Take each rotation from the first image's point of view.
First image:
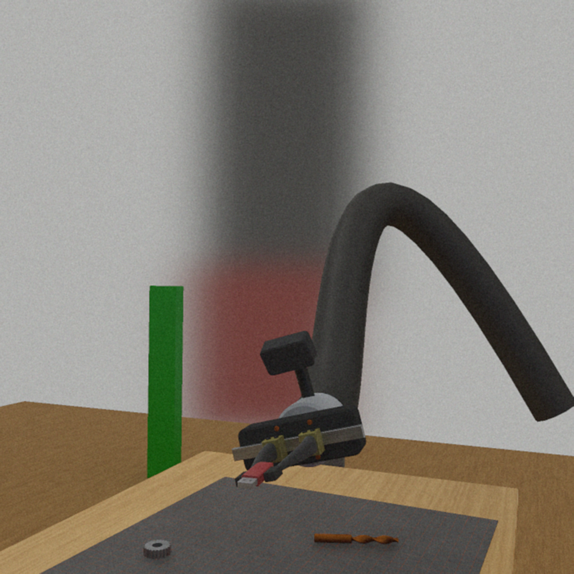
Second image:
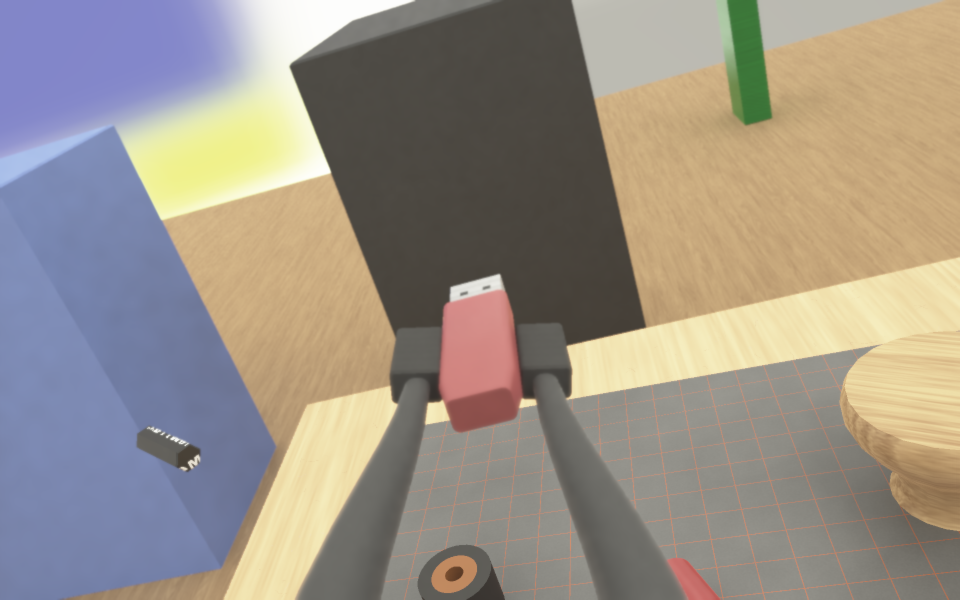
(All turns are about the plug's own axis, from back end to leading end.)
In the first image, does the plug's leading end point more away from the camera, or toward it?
Toward
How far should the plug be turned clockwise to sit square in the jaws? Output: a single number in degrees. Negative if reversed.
-14
